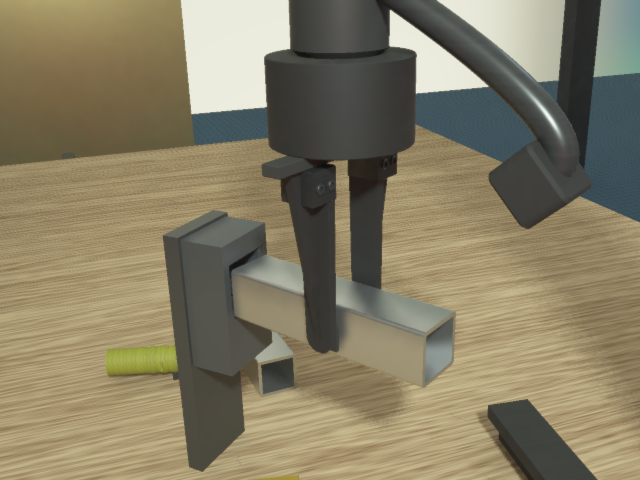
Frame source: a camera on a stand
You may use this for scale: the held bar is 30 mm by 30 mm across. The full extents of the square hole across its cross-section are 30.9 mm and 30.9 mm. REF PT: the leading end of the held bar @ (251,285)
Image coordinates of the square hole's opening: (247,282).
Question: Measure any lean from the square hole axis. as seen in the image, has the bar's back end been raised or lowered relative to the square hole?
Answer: it's been lowered.
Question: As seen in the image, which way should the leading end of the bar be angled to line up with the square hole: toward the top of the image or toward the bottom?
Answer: bottom
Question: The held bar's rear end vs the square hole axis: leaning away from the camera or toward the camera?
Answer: toward
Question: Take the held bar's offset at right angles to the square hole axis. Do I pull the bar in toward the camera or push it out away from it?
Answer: Push it out away from the camera, 4 mm.
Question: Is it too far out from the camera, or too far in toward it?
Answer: Too far in toward the camera, 4 mm.
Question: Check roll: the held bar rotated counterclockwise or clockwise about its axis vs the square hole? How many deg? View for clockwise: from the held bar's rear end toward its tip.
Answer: 0°
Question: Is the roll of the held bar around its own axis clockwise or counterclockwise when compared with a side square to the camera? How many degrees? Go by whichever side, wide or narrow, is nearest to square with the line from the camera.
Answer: counterclockwise, 33°
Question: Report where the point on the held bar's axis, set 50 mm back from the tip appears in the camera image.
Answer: (317,308)
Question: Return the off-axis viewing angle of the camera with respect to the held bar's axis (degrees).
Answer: 49°
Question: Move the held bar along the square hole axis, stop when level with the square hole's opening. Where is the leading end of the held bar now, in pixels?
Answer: (243,284)
